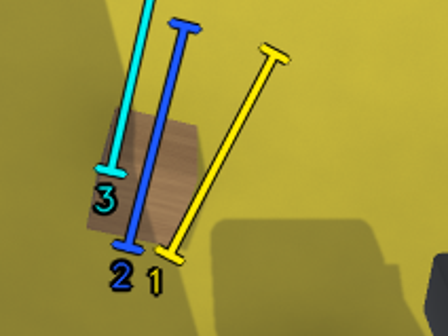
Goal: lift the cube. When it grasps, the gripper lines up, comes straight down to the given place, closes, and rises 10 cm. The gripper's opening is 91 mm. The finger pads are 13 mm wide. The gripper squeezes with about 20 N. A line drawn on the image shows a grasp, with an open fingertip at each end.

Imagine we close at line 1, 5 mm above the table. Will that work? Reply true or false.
false
